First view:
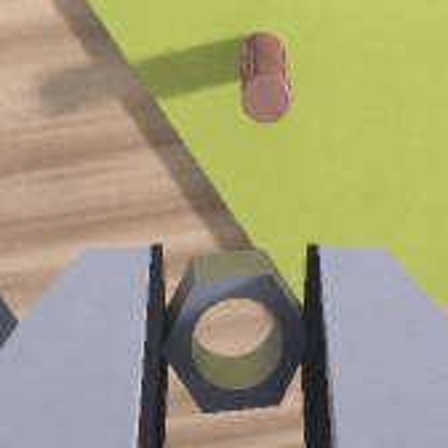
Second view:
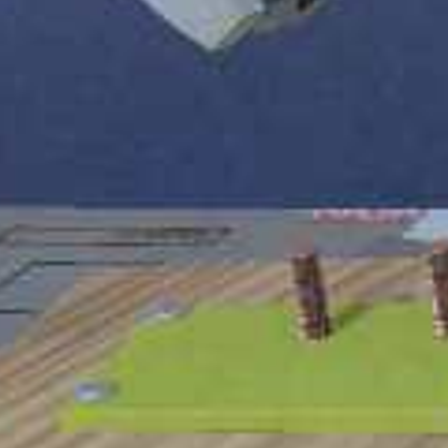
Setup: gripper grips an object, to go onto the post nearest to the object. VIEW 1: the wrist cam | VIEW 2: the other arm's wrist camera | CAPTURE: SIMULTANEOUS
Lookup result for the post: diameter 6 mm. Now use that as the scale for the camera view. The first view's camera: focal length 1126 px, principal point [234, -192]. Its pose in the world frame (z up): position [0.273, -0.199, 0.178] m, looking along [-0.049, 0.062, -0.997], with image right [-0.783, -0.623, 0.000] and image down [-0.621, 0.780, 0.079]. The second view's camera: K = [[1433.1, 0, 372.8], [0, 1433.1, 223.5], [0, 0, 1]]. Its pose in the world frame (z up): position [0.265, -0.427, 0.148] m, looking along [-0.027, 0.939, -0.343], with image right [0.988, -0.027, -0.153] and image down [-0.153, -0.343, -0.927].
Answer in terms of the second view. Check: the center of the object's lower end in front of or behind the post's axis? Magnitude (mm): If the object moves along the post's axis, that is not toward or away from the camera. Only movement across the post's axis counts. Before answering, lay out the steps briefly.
The second view: leading end at [273, 22], post at [302, 249]
The first view: leading end at [232, 312], post at [266, 100]
Let g be the gap along the axis, d the offset away from the second view's camera, and s the offset to the right in the second view
s ≈ 2.4 mm
In the second view it looks 42.5 mm out along the axis: 0.94 g + 0.35 d = 42.5
In the first view it looks -4.0 mm across the axis (right is positive): -0.63 d - 0.78 s = -4.0
Solving: g = 44.0 mm, d = 3.4 mm
Final answer: 3.4 mm behind
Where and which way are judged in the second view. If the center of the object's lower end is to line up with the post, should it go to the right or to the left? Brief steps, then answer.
Leading end at [273, 22], post at [302, 249]
Gap along the axis ≈ 44.2 mm
Pushed straight on, it lands at [313, 241]
Its miss has a component of 12.4 px to the right
Scale that way ≈ 5.12 px/mm
Offset = 12.4 / 5.12 = 2.4 mm
Final answer: Left
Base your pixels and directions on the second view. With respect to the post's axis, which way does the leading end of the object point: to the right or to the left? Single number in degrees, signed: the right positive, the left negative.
1
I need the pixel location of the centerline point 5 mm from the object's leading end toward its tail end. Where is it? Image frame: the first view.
[237, 343]
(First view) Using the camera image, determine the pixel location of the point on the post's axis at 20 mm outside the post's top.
[272, 169]
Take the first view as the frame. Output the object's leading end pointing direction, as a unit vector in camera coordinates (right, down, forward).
[-0.08, 0.00, 1.00]
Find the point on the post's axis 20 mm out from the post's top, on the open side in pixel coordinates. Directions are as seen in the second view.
[284, 152]
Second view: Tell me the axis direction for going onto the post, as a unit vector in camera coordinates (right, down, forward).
[0.15, 0.93, 0.34]
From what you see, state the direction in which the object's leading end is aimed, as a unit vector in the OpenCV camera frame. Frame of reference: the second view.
[0.16, 0.88, 0.45]
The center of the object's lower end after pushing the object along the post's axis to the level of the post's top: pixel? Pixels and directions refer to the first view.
[232, 112]
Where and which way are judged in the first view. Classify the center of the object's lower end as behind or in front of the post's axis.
Behind
